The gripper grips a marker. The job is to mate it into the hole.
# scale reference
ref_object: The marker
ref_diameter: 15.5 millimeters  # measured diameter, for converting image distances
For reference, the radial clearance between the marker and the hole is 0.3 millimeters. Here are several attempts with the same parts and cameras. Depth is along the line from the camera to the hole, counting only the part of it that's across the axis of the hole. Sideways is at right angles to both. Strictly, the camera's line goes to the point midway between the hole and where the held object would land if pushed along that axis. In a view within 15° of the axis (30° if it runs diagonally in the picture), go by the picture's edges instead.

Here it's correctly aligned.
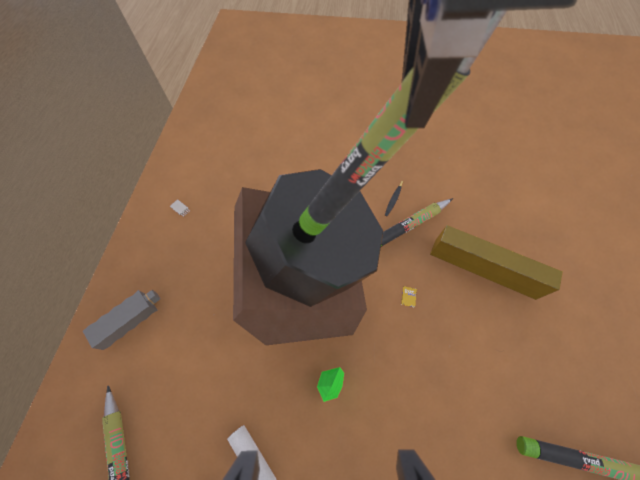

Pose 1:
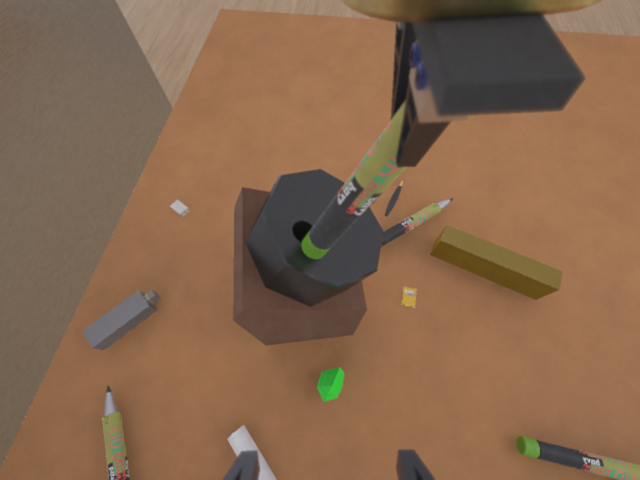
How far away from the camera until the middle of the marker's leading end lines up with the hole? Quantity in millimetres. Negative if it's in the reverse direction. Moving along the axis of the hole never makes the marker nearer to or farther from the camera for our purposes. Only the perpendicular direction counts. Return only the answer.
6.3
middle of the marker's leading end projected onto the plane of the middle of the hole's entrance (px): (311, 249)
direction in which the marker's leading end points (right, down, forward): [-0.38, 0.45, 0.81]
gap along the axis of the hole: 2.4 mm

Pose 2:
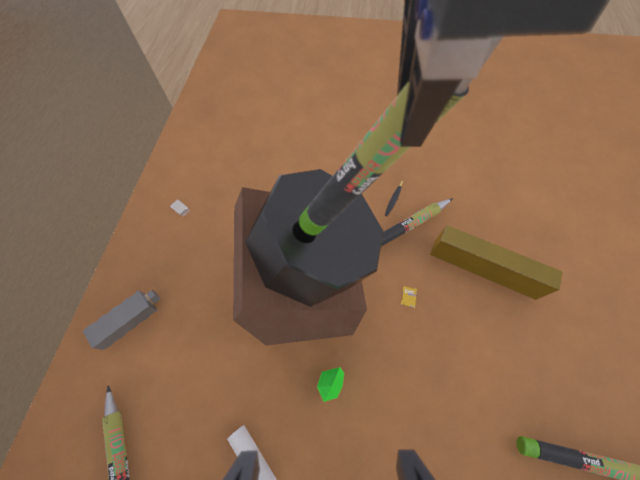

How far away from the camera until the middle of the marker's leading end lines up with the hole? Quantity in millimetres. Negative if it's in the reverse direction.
-0.1
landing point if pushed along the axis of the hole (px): (304, 231)
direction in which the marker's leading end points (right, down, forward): [-0.39, 0.35, 0.85]
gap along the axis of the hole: 10.6 mm

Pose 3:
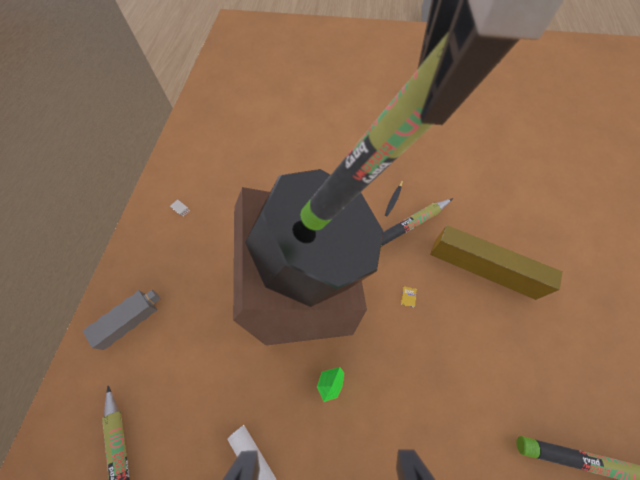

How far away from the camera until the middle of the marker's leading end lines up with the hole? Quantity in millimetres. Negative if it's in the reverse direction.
4.7
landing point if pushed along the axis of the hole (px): (298, 235)
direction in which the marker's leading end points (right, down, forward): [-0.42, 0.37, 0.83]
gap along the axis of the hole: 21.0 mm

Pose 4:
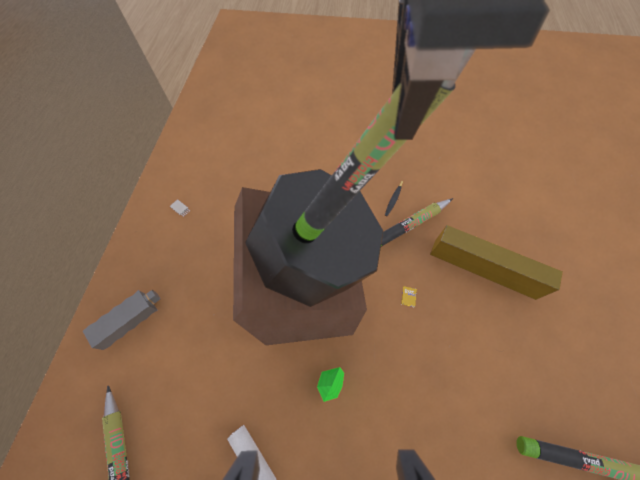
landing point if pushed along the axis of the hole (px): (304, 232)
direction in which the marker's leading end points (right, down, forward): [-0.43, 0.45, 0.79]
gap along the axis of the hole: 3.9 mm

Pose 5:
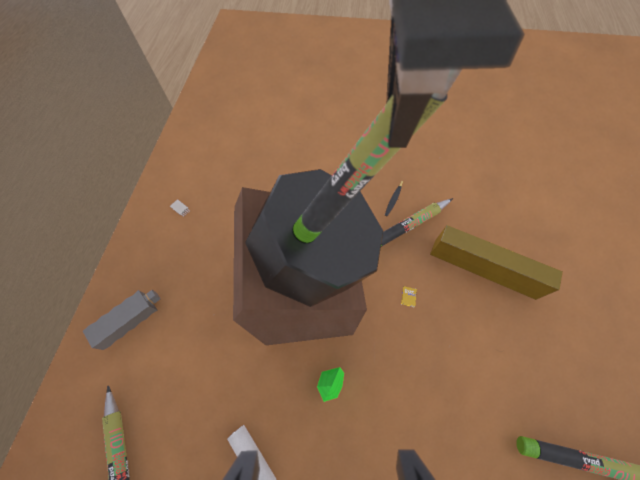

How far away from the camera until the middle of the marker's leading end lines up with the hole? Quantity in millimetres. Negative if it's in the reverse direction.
-0.1
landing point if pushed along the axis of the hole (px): (304, 231)
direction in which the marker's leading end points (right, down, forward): [-0.43, 0.44, 0.79]
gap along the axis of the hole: 0.2 mm

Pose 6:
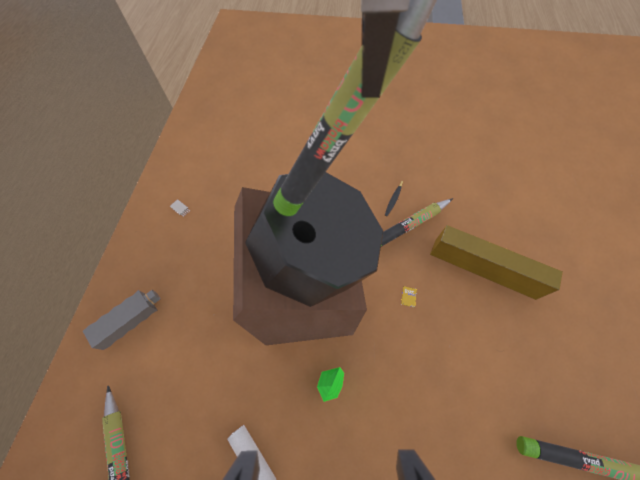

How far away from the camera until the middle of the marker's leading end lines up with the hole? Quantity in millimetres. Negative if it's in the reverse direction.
-1.8
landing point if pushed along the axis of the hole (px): (281, 212)
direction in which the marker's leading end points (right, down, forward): [-0.43, 0.44, 0.79]
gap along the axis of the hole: 7.5 mm
